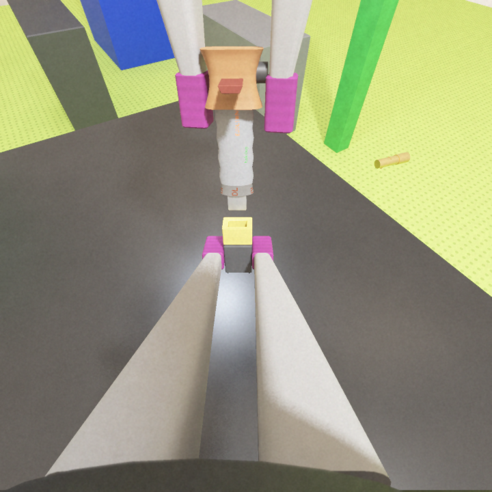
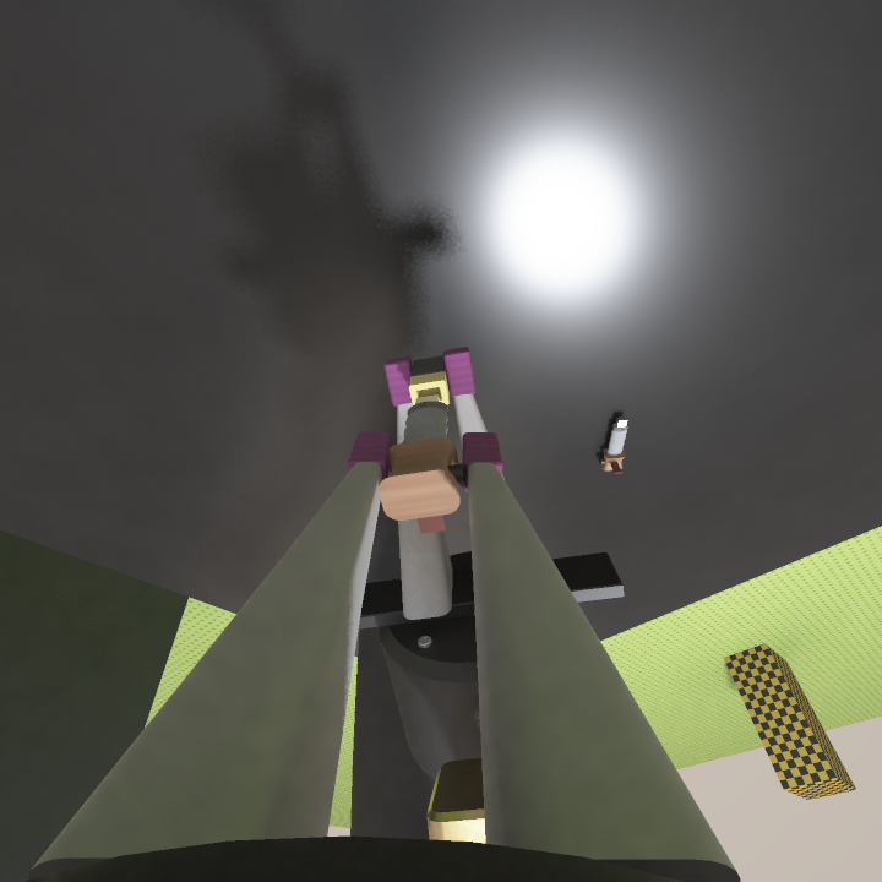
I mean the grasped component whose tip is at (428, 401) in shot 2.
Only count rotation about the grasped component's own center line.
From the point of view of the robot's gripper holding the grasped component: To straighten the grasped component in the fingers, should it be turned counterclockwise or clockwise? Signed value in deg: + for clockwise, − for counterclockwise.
10

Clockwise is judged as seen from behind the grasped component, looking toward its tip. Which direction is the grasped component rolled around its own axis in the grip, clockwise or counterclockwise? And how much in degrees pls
counterclockwise, 10°
